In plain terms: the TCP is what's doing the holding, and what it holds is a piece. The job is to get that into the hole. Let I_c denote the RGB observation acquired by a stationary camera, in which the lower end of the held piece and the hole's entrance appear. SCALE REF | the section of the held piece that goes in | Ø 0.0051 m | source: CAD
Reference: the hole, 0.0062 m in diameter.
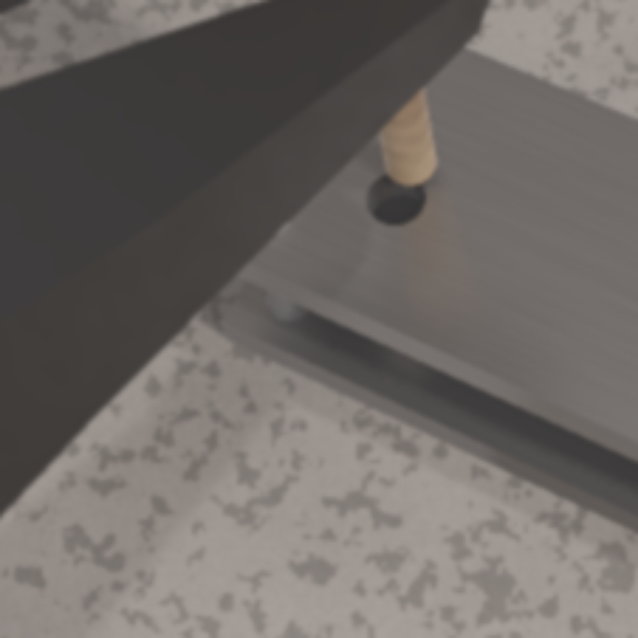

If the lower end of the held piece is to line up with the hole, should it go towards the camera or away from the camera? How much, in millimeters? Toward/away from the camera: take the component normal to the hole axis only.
2.9 mm towards
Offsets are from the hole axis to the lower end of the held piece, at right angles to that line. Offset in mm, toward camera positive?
-2.9 mm
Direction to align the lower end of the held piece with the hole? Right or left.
left
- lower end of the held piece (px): [410, 162]
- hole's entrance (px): [396, 198]
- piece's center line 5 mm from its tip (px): [406, 137]
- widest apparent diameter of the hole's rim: 61 px
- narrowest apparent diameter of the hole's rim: 53 px
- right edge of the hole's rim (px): [425, 193]
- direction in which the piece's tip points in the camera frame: [0.06, 0.48, 0.87]
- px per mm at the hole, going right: 9.9
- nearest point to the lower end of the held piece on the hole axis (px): [394, 191]
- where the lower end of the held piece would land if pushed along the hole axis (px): [412, 170]
